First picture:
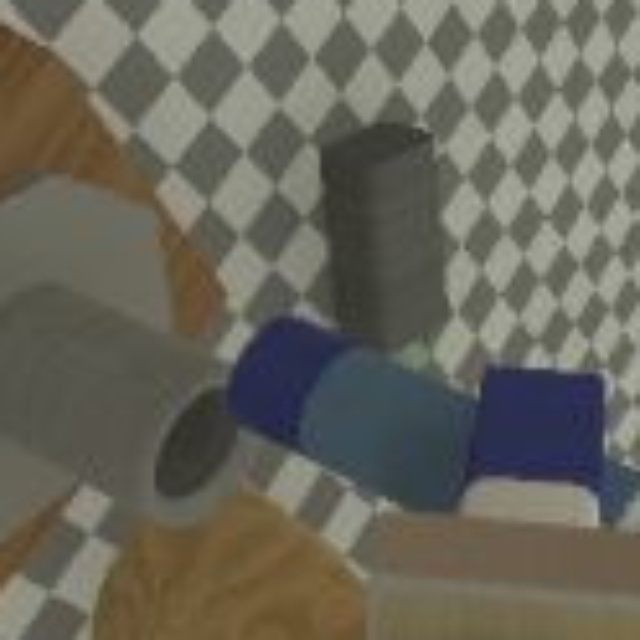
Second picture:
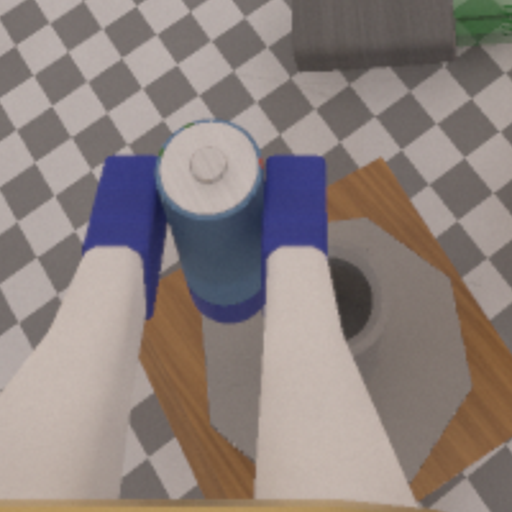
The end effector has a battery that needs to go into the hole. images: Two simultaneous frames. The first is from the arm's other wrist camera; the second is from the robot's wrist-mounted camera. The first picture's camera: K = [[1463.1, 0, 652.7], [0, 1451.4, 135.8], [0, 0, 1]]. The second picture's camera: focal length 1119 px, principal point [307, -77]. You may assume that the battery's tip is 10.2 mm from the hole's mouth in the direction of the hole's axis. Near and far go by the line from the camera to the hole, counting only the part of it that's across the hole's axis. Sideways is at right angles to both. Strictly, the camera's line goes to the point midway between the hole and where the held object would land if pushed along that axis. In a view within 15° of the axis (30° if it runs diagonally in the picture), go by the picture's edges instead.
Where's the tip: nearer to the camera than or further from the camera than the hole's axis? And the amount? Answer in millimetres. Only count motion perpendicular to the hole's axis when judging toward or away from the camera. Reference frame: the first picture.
12.5 mm nearer
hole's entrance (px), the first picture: [208, 448]
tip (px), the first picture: [267, 369]
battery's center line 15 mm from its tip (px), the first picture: [368, 417]
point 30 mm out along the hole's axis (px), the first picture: [398, 546]
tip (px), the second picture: [230, 281]
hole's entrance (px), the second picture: [330, 296]
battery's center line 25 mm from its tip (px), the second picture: [221, 231]
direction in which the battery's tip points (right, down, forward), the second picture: [0.00, 0.57, 0.82]
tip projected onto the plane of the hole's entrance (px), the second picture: [234, 298]
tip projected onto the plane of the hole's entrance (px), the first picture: [203, 339]
